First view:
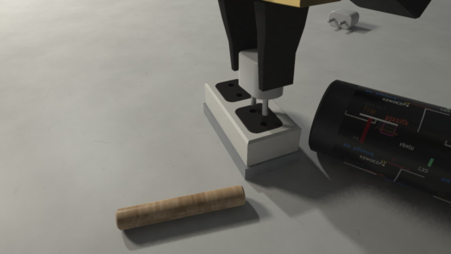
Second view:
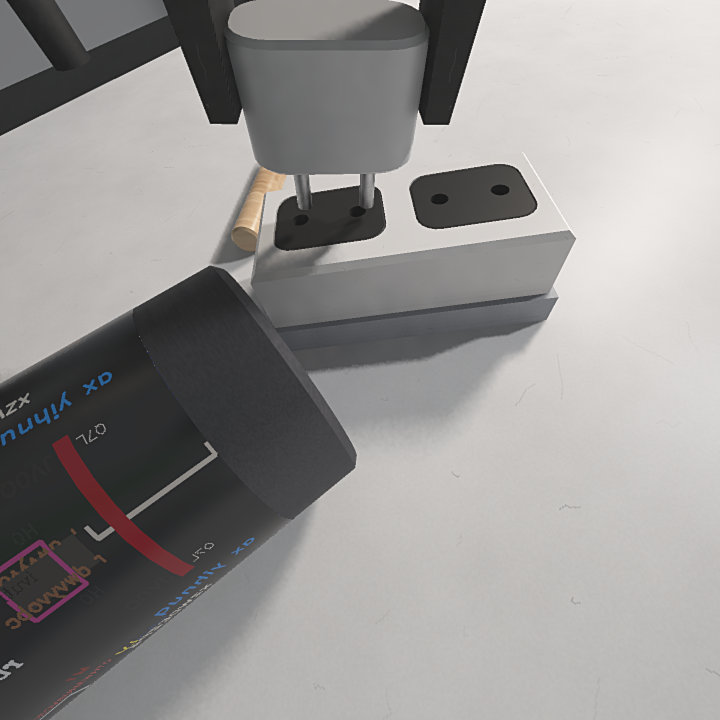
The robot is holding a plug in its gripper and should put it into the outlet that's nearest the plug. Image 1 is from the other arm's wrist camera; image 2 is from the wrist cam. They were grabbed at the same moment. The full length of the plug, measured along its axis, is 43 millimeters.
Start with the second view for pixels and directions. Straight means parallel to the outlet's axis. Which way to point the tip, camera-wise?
Toward the camera.
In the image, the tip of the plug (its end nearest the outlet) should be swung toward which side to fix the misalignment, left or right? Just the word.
right
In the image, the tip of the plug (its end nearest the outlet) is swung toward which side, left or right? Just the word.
left
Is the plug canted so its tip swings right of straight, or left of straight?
Left
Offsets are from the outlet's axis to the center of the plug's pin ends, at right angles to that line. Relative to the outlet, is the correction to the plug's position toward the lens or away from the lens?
Away from the lens
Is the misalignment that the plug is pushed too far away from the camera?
No
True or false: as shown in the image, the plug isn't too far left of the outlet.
True
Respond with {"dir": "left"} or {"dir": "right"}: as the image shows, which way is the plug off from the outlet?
{"dir": "right"}
